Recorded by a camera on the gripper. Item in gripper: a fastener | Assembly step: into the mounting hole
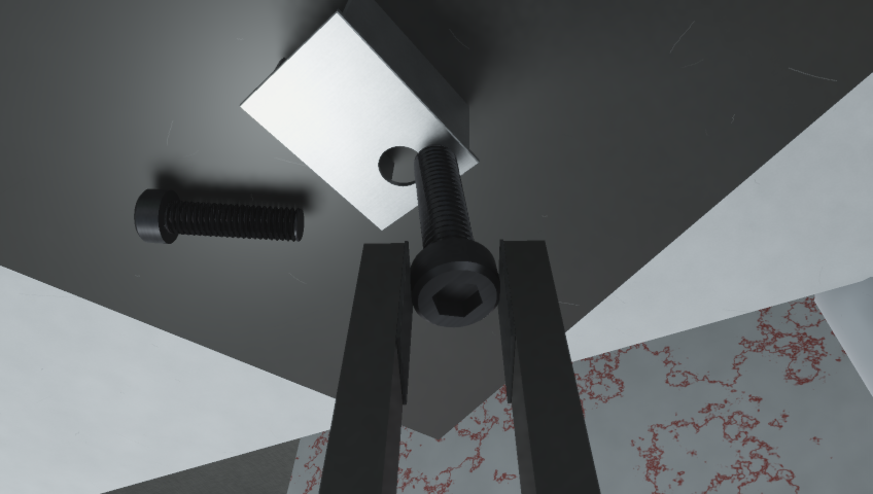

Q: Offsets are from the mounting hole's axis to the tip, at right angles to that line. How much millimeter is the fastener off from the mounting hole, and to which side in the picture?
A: 11.9 mm to the right
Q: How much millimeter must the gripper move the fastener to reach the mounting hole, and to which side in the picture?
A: 11.9 mm to the left
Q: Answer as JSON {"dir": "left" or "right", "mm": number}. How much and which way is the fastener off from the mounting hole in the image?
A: {"dir": "right", "mm": 11.9}
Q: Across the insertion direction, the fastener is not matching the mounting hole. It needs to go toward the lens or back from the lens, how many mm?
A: Back from the lens, 4.8 mm.
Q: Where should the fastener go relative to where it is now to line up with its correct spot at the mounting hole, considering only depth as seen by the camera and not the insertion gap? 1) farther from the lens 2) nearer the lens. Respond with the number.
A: 1
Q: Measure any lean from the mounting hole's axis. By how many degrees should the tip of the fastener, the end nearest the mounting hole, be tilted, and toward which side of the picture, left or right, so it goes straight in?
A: 7° to the right
